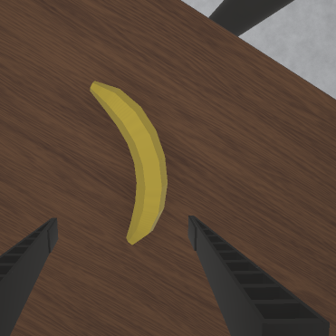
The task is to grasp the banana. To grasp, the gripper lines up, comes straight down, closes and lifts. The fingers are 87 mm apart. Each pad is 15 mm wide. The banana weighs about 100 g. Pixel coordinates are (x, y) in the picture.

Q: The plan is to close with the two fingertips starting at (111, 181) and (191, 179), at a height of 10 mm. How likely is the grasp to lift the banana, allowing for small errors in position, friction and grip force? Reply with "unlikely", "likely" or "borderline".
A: likely
